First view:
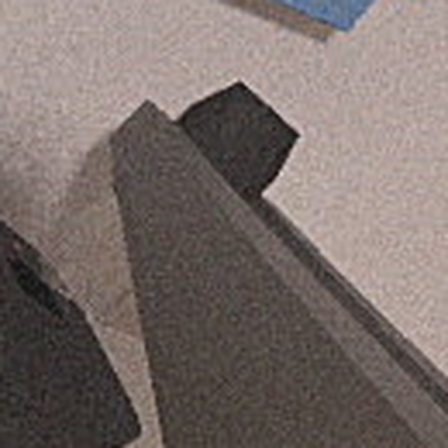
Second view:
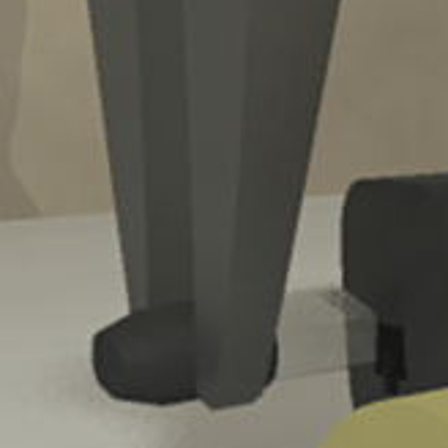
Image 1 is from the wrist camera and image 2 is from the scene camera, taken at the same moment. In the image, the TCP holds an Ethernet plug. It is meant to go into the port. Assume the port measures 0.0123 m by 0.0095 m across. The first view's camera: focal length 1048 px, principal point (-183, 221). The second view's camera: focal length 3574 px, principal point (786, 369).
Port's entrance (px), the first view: (36, 289)
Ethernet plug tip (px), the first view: (70, 293)
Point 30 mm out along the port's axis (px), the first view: (211, 161)
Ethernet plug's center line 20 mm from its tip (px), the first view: (177, 194)
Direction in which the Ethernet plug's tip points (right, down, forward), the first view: [-0.62, 0.69, 0.38]
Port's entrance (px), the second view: (389, 351)
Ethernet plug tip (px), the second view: (357, 321)
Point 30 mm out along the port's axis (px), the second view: (172, 372)
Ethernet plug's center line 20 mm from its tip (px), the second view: (220, 345)
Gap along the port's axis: 4.3 mm
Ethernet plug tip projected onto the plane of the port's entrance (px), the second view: (388, 318)
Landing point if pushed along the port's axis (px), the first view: (46, 311)
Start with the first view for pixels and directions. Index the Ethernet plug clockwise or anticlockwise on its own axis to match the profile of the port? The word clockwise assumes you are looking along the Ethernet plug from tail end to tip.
Anticlockwise
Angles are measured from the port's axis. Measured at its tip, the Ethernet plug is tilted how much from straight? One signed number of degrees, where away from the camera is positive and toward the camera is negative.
+3°
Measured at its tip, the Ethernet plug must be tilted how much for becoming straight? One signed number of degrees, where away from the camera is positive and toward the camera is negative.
-3°
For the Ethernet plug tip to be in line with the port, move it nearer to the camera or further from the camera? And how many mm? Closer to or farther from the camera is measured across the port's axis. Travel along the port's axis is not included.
3.1 mm further
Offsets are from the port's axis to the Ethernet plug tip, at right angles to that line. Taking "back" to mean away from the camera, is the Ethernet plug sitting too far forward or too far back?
too far forward
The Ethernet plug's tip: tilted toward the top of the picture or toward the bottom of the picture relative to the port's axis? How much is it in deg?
7° down
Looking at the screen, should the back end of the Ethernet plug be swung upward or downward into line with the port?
downward
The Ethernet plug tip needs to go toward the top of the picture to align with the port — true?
Yes
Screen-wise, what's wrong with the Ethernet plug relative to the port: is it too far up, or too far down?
It's too far down on the screen.
